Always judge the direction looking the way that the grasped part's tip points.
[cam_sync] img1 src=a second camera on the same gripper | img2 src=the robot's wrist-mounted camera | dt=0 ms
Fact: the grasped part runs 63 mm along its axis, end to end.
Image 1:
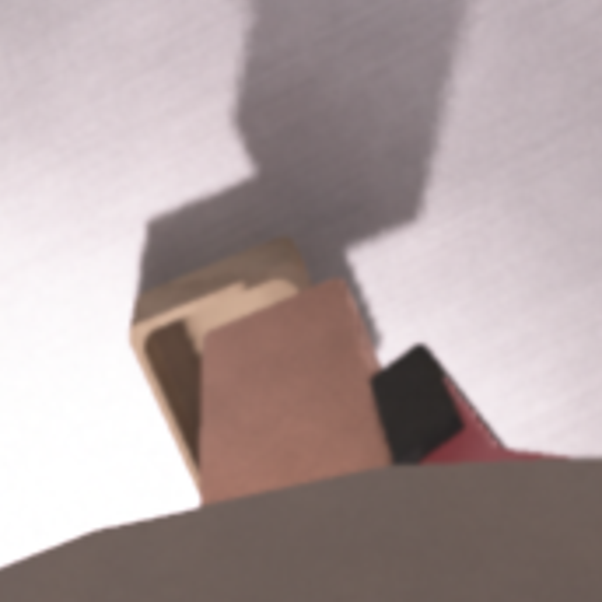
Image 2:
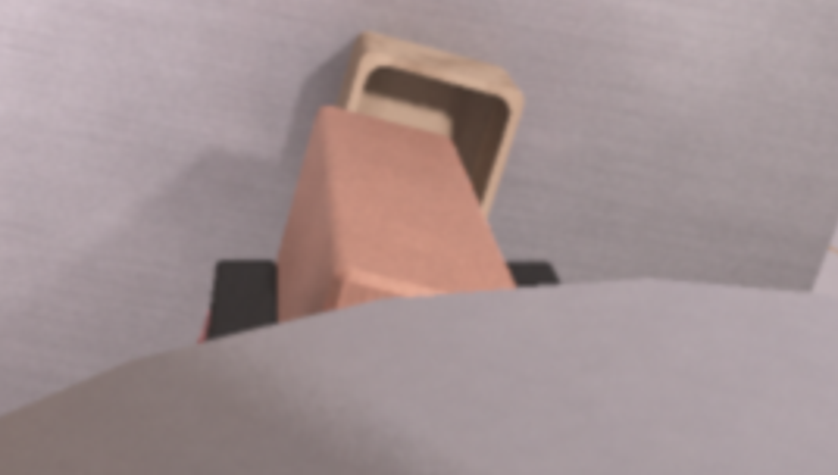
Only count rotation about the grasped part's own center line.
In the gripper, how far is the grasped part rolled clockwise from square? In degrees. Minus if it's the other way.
14
